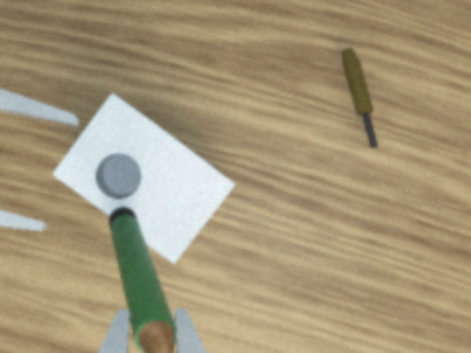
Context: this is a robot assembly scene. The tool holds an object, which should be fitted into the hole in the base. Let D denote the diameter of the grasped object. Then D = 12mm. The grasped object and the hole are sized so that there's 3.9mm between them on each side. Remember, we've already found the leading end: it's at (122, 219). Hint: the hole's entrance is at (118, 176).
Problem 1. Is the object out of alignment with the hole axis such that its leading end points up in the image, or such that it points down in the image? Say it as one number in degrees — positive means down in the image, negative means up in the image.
-12
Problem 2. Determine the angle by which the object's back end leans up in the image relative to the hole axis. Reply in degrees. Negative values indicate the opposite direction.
-12
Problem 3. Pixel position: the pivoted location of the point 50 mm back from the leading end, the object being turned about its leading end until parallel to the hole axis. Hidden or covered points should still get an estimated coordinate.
(112, 234)
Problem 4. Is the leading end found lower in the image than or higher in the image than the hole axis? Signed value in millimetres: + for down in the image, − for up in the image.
18
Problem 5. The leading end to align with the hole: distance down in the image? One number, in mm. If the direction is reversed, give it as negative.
-18
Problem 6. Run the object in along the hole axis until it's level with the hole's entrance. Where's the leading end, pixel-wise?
(123, 218)
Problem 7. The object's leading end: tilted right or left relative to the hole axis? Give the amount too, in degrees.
left, 9 deg
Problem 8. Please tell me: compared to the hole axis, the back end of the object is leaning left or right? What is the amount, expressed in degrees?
right, 9 deg
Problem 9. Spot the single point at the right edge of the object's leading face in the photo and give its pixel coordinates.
(134, 219)
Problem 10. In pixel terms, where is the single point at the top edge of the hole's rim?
(118, 153)
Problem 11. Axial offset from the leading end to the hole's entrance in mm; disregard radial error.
Can't tell exactly when looking along the axis: probably 0 to 27 mm. A side view would settle it.
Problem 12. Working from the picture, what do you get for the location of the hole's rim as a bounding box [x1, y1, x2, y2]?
[95, 153, 141, 199]
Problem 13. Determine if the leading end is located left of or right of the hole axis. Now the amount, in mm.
right, 2 mm
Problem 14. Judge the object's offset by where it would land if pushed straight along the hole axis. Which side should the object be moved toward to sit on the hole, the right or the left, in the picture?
left
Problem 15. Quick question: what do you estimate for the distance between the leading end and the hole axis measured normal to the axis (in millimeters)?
18 mm
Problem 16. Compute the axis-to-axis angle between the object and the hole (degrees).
15 deg
